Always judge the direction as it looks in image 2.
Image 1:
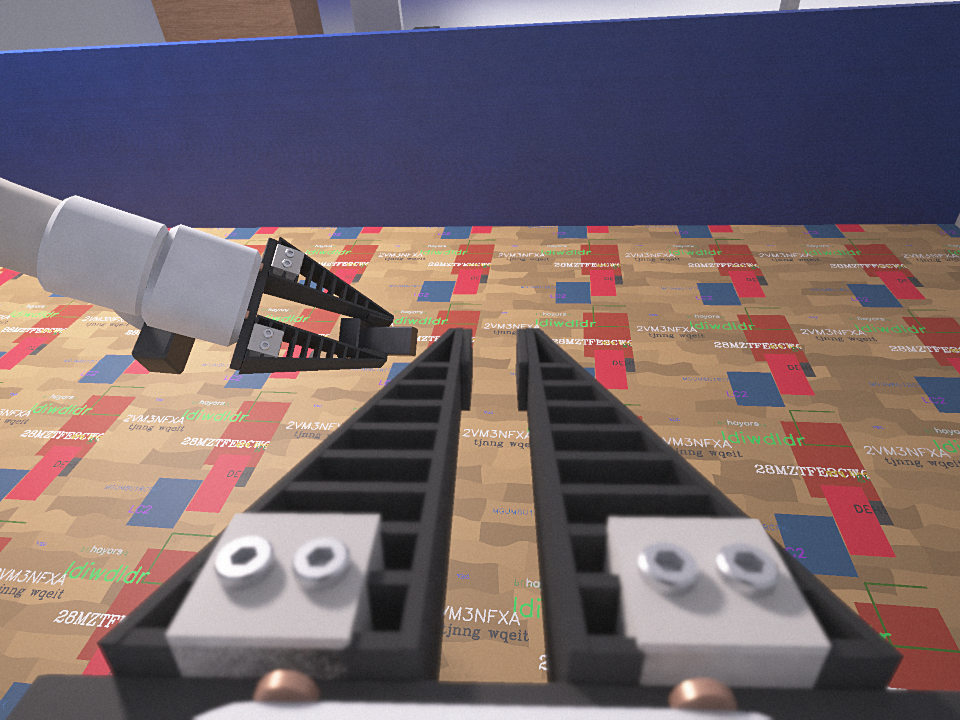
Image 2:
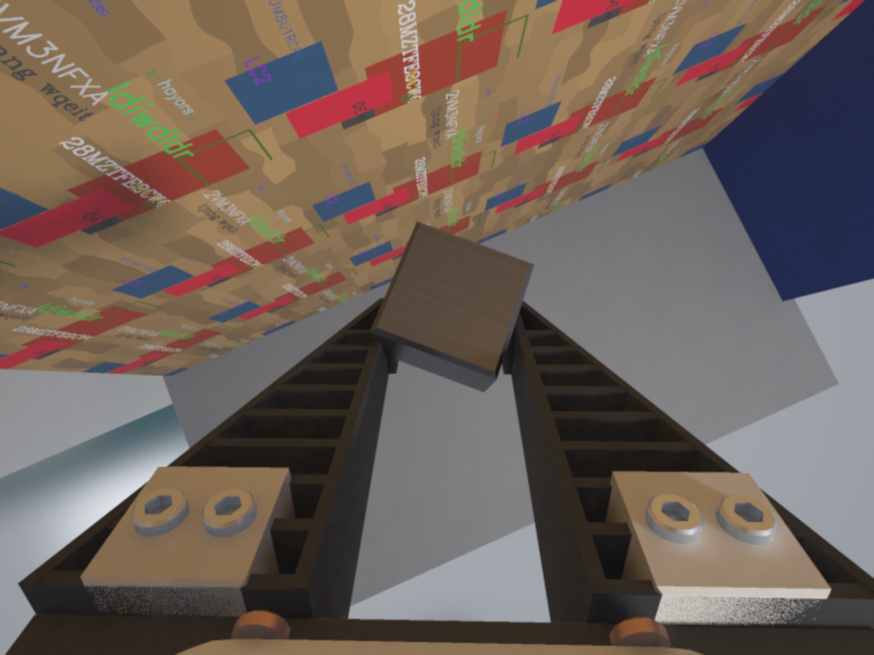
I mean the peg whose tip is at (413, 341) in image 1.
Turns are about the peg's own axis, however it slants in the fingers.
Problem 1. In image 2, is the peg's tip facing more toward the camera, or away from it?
away
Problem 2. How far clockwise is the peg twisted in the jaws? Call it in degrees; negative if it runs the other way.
19
